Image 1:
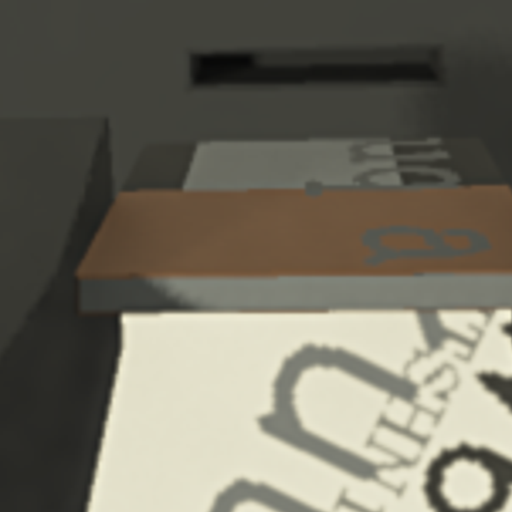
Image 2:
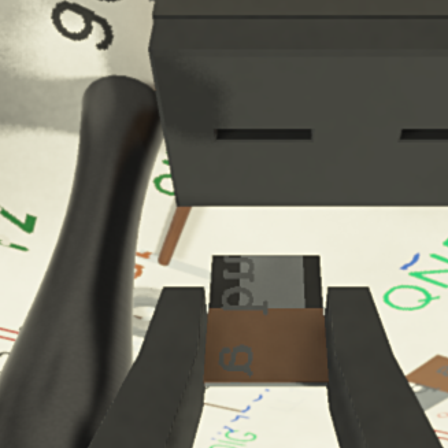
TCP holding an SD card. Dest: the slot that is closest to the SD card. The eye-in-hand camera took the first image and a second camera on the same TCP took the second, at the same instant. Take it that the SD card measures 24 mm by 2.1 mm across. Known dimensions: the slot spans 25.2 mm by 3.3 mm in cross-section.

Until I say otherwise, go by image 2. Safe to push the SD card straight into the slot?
Yes. It's lined up and straight, so push it straight in.

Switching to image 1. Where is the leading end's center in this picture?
(311, 154)

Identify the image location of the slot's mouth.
(314, 67)

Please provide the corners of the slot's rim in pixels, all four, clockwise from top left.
(189, 54), (439, 49), (439, 81), (190, 86)

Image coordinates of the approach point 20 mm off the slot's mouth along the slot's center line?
(315, 103)

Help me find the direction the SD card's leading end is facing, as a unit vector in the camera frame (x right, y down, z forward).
[0.06, -0.07, 1.00]

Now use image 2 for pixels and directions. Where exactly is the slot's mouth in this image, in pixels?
(264, 135)

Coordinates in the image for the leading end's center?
(265, 257)

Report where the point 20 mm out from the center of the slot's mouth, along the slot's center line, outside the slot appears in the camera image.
(264, 189)

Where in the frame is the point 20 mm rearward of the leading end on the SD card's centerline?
(265, 332)

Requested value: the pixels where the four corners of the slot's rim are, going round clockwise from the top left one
(215, 130), (312, 130), (311, 140), (216, 140)

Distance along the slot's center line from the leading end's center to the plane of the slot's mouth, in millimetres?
41.4 mm

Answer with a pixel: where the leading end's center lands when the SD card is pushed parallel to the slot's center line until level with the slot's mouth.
(265, 136)

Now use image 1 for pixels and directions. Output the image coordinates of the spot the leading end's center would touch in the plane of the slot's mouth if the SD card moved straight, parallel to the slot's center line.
(309, 65)
